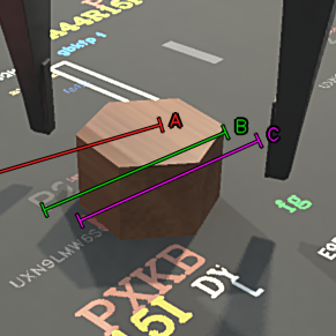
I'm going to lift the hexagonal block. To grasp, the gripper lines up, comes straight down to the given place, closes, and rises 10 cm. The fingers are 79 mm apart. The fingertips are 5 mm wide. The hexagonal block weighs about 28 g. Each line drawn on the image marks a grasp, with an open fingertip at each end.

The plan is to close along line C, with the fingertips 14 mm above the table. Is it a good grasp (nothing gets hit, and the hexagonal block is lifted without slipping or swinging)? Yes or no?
Yes
